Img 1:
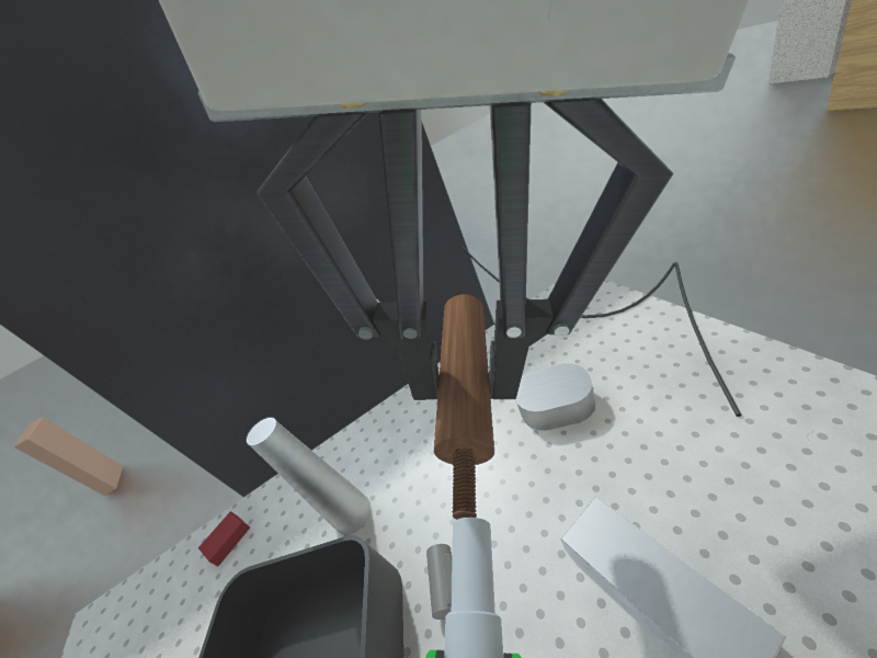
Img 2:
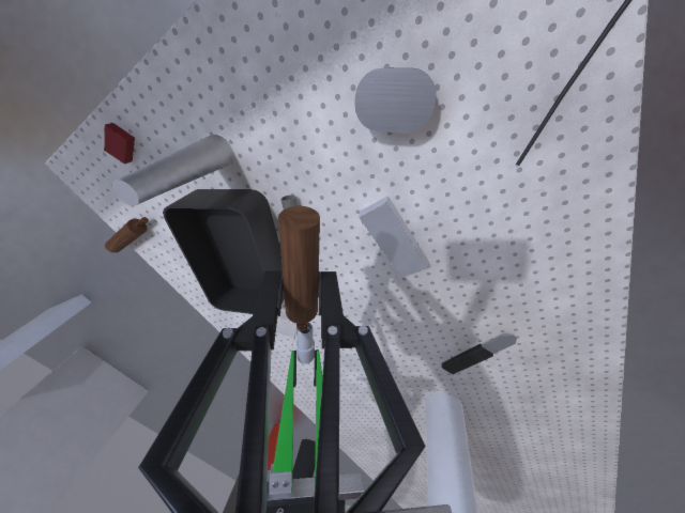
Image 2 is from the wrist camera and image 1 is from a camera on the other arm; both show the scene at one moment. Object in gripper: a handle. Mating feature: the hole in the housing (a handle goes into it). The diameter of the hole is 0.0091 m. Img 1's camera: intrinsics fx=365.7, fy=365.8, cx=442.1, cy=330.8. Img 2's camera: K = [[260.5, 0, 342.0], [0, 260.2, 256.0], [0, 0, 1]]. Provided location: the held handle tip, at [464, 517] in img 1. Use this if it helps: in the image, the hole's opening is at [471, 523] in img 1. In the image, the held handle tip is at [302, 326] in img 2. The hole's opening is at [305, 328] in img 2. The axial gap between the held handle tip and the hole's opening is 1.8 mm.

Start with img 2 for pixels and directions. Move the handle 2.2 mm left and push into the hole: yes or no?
No. That move goes the wrong way. Shift the handle 2.2 mm right. Then push it straight in.
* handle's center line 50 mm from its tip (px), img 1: [464, 387]
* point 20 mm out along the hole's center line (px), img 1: [470, 461]
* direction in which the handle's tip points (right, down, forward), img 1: [-0.04, 0.70, -0.71]
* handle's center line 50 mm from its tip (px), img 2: [301, 282]
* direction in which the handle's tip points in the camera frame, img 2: [-0.09, 0.72, 0.68]
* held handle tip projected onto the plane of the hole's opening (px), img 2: [302, 328]
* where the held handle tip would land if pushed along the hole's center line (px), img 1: [464, 523]
